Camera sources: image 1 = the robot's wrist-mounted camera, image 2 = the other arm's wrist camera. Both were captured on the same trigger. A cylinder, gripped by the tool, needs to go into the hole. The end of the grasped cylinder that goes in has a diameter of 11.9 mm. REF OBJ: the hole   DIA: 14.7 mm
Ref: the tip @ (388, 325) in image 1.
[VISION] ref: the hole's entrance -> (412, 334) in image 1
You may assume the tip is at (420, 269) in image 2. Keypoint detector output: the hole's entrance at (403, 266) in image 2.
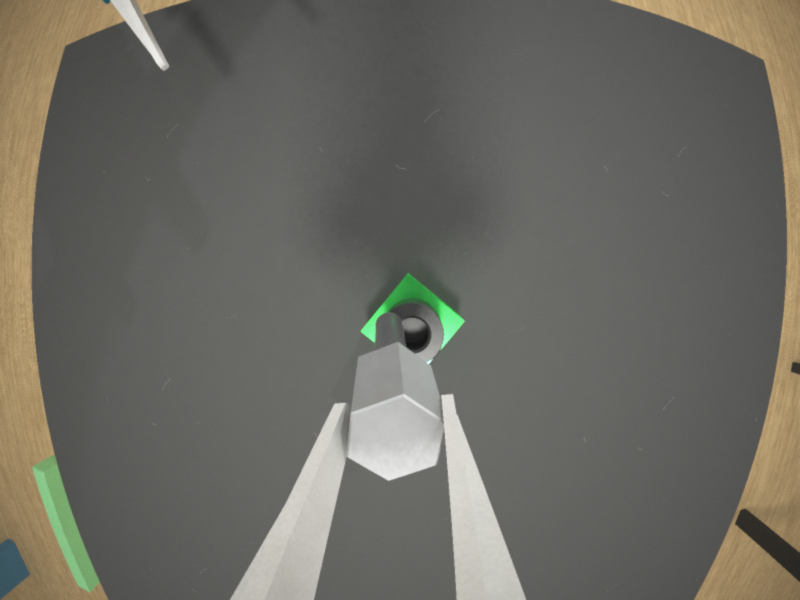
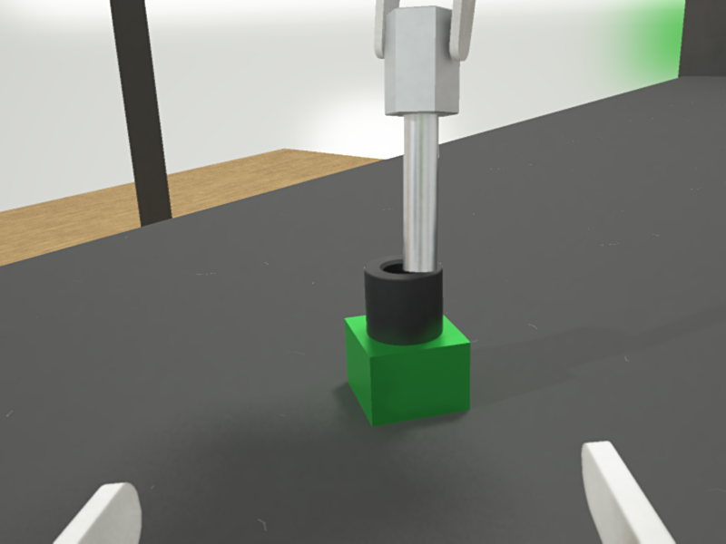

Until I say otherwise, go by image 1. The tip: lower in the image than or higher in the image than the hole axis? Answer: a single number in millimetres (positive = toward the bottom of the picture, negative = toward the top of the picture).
-5
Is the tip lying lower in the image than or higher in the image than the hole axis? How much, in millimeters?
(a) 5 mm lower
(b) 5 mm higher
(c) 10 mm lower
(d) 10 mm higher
b
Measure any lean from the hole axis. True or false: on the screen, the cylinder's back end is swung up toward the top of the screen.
False
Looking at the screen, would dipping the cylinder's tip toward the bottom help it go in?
Yes
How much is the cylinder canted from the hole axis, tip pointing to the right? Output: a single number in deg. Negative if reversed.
-5
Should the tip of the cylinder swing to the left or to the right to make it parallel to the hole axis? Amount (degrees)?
right, 5°
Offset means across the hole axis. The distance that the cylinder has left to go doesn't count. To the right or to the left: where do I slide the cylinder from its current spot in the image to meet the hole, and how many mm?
To the right, 10 mm
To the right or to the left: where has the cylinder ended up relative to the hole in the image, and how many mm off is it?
To the left, 10 mm
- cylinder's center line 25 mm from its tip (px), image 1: (390, 346)
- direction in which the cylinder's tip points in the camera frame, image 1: [-0.04, -0.26, 0.97]
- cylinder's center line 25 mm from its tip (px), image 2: (420, 197)
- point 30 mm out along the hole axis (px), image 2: (401, 184)
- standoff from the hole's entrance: 2 mm
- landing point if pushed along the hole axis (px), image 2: (420, 274)
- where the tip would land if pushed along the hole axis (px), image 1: (389, 324)
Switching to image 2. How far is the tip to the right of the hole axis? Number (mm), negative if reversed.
6
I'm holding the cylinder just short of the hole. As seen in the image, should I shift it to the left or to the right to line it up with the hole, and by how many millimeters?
To the left, 6 mm
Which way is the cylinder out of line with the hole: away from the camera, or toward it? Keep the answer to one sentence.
It is out of line toward the camera.
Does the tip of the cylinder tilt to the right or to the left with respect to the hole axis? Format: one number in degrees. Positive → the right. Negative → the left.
-1
